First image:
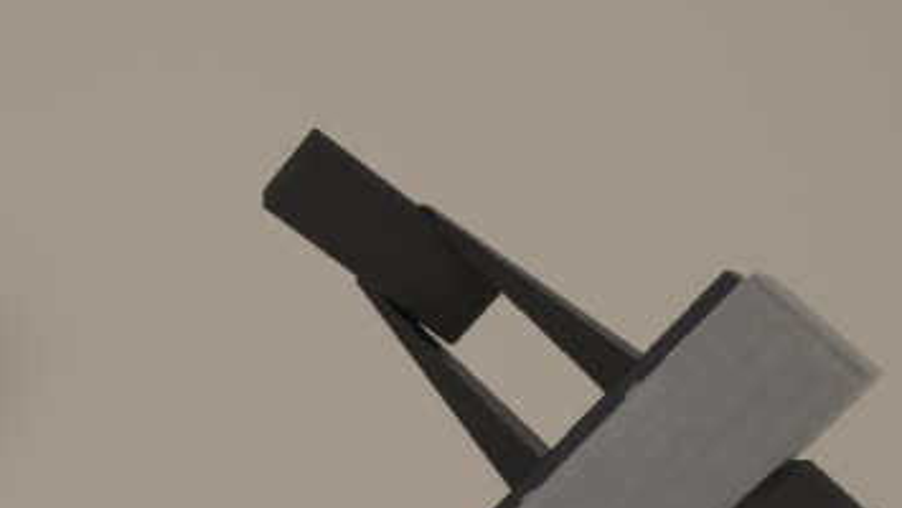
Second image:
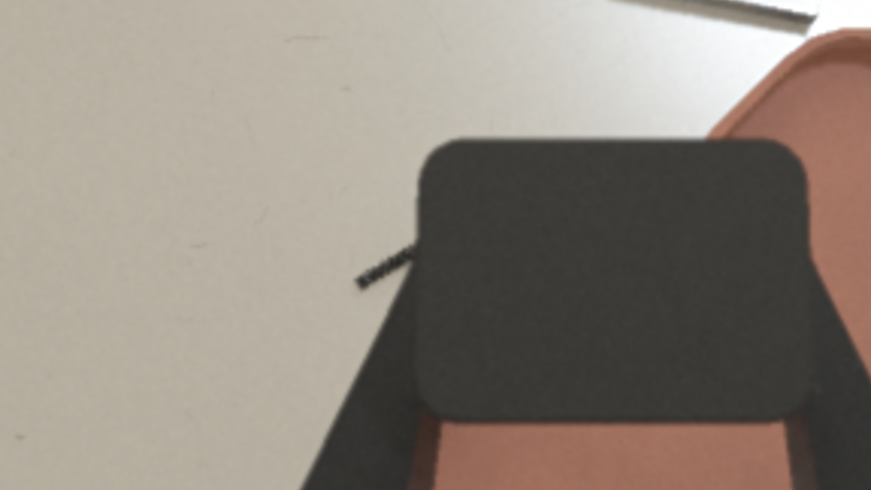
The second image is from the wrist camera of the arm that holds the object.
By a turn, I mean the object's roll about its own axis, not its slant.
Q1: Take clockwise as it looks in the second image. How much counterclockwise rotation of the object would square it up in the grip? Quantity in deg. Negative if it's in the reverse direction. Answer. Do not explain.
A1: 0
